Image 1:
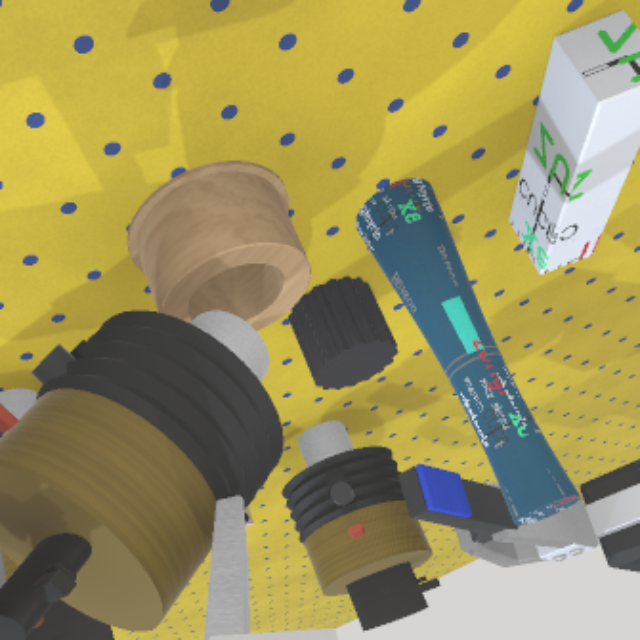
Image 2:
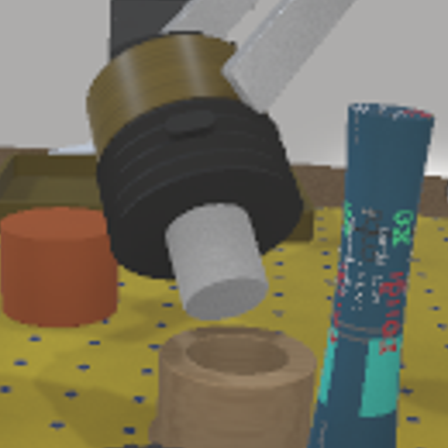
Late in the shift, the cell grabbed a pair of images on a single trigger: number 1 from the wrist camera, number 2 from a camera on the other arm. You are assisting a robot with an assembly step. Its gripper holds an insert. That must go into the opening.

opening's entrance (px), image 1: (236, 298)
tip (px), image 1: (231, 346)
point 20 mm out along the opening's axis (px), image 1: (264, 368)
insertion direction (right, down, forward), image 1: [-0.29, -0.88, 0.38]
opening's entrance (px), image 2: (238, 353)
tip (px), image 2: (226, 299)
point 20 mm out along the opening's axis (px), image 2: (243, 273)
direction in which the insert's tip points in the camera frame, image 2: [0.24, 0.91, -0.35]
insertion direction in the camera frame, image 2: [-0.07, 0.90, 0.44]
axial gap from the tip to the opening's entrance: 1.2 cm
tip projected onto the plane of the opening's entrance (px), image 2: (223, 346)
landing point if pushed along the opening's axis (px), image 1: (215, 304)
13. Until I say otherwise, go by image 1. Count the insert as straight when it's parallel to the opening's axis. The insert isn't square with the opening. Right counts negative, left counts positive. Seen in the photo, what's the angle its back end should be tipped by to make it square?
-42°
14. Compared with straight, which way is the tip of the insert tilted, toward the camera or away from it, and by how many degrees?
Away from the camera, 30°
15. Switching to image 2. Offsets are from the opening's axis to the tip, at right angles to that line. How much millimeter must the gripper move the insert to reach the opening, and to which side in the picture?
4 mm to the right
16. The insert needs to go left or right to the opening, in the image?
Right
